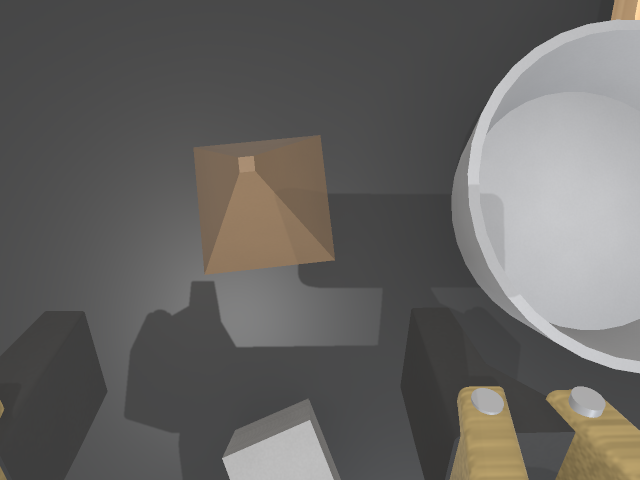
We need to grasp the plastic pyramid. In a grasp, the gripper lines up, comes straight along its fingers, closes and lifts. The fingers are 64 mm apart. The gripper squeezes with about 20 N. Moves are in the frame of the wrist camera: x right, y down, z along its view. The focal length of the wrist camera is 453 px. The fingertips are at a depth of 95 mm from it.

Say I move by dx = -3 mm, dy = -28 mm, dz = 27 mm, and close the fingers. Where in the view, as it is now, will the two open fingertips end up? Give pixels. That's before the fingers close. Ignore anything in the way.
[134, 224] and [374, 224]

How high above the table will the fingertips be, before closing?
49 mm

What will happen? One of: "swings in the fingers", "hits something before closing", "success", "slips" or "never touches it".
never touches it

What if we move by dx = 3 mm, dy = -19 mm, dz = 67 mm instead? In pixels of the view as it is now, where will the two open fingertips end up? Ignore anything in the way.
[199, 251] and [379, 251]

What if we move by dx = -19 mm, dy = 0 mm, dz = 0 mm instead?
[5, 354] and [316, 350]

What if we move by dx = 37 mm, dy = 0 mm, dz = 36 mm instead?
[288, 322] and [509, 320]

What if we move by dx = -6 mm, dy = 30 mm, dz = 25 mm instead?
[122, 443] and [366, 438]

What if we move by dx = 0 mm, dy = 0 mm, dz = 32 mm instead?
[153, 325] and [384, 322]

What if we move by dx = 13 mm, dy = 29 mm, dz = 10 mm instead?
[174, 472] and [453, 466]
